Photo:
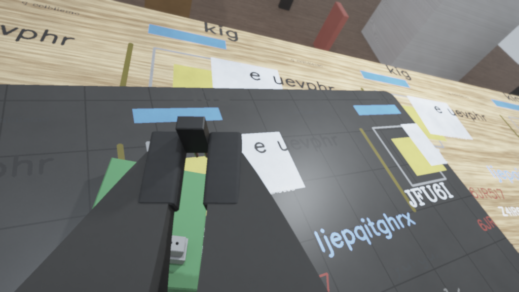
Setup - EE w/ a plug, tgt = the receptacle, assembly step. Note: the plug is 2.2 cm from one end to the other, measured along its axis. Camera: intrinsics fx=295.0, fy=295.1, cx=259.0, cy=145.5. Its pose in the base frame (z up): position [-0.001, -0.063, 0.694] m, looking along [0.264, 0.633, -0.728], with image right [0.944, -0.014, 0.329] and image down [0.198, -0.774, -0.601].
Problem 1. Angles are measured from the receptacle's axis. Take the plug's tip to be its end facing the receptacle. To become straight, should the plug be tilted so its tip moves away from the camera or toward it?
It should be tilted so its tip moves toward the camera.

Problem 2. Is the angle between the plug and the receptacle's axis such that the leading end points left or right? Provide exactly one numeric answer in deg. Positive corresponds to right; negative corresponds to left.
16

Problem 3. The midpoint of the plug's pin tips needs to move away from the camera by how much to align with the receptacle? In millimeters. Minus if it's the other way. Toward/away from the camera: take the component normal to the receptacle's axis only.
-0.6

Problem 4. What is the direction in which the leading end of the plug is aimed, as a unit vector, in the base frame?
[0.31, 0.19, -0.93]

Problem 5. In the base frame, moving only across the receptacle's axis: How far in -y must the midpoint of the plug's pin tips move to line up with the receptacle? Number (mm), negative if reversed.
0.6

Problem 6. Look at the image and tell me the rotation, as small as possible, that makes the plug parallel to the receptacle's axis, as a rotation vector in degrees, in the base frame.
[-11, 18, 0]

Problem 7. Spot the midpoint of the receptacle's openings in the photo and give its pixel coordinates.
(173, 243)

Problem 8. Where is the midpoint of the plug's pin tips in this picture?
(201, 156)

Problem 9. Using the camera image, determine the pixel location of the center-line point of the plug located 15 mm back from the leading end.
(194, 134)

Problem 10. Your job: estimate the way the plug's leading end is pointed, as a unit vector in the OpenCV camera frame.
[-0.02, 0.47, 0.88]

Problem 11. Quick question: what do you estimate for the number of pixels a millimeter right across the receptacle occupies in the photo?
1.8

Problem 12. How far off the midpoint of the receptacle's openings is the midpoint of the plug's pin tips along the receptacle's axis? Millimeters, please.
83.3 mm

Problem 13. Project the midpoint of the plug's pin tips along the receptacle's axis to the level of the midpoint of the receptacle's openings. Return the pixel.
(174, 242)
